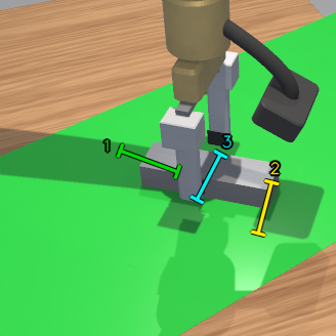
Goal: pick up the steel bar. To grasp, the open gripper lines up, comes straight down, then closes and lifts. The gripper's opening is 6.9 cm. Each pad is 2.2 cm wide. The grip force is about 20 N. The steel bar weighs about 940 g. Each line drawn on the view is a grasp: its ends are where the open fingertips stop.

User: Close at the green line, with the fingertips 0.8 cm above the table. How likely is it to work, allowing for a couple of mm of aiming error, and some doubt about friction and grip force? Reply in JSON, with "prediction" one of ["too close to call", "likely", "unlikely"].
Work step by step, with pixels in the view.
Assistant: Open fingertips: (120, 150) and (177, 171)
Way in: a finger hits the steel bar at (171, 165).
Answer: {"prediction": "unlikely"}
